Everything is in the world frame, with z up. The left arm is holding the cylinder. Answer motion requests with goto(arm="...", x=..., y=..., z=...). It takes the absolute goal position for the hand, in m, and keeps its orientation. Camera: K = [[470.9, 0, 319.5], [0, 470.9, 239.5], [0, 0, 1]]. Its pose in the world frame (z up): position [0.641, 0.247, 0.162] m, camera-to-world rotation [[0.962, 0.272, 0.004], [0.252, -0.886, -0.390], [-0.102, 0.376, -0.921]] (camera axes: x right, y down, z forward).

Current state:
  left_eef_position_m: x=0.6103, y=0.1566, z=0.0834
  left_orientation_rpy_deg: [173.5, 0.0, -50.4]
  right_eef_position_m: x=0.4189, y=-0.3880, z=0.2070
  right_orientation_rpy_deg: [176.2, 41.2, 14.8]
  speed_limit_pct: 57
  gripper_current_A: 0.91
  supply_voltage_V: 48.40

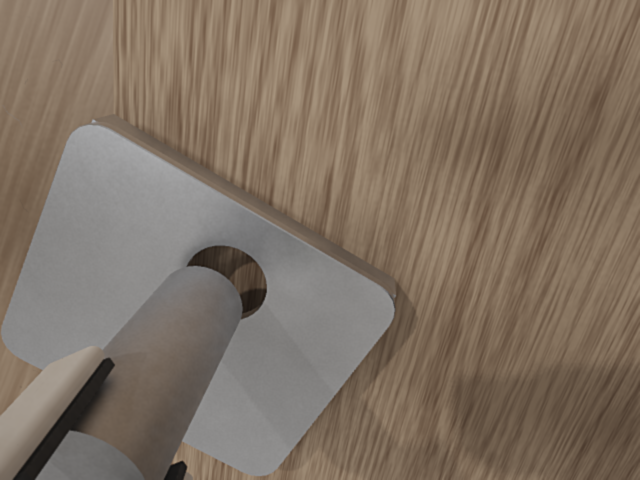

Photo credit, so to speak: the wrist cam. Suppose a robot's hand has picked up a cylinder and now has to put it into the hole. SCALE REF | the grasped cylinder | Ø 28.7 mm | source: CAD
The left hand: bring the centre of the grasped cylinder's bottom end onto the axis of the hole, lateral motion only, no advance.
goto(arm="left", x=0.6152, y=0.1607, z=0.0834)
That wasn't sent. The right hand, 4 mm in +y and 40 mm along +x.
goto(arm="right", x=0.4589, y=-0.3840, z=0.2070)
